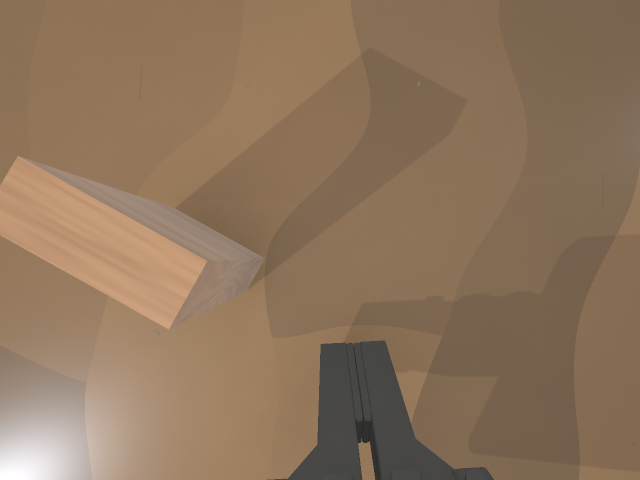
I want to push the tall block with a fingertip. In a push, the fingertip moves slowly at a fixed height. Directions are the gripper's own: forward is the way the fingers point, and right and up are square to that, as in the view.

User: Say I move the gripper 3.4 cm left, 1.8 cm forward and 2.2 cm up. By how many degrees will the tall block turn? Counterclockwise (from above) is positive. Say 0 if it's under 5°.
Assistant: 0
